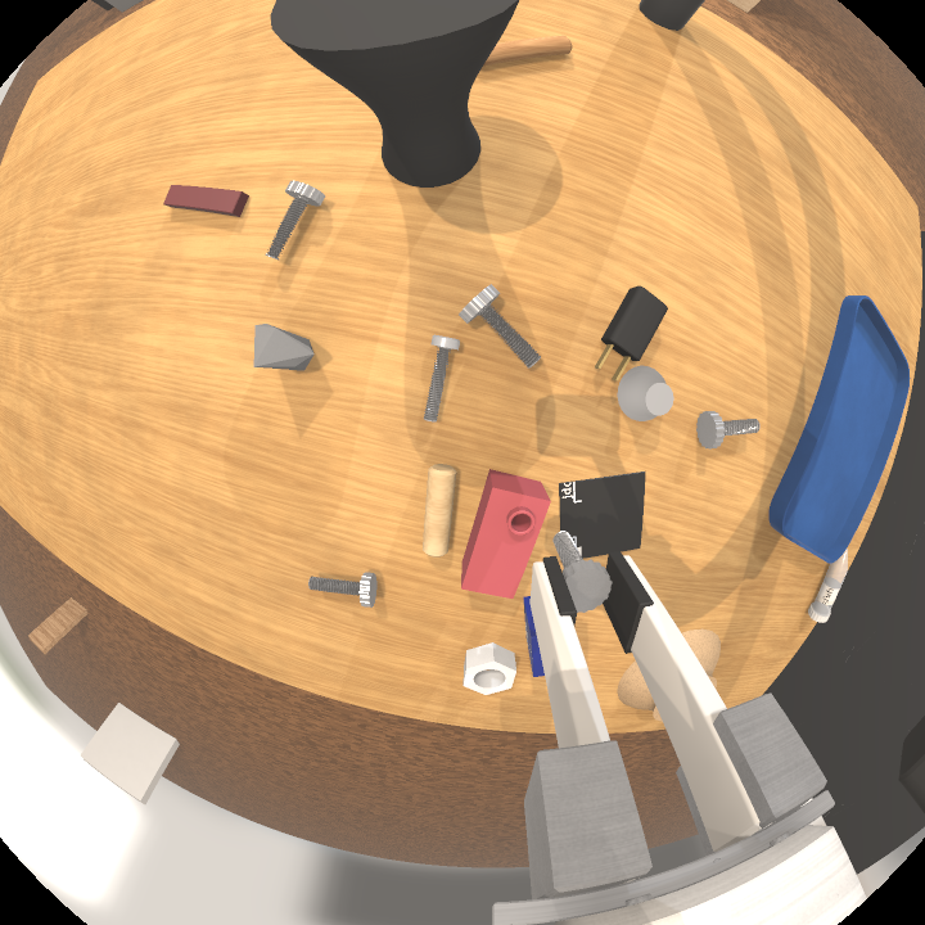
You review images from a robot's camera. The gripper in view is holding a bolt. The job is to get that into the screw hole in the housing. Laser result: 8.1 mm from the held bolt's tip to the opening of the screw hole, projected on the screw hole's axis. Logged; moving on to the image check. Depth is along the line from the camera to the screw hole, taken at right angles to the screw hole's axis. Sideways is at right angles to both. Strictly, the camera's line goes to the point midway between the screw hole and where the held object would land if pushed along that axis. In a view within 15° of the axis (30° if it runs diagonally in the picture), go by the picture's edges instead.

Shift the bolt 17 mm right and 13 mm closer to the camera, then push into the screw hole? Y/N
No. That move goes the wrong way. Move the bolt 17 mm left and 13 mm closer to the camera. Then guide it straight in.
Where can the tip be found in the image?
(562, 538)
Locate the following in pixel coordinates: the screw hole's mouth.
(521, 523)
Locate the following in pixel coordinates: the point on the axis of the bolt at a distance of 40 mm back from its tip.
(581, 583)
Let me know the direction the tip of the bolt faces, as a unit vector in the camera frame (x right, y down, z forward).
[0.02, -0.30, 0.95]
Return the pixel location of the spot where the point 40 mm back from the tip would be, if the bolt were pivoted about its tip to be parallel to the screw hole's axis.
(582, 583)
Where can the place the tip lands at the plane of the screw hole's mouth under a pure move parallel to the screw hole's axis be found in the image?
(558, 531)
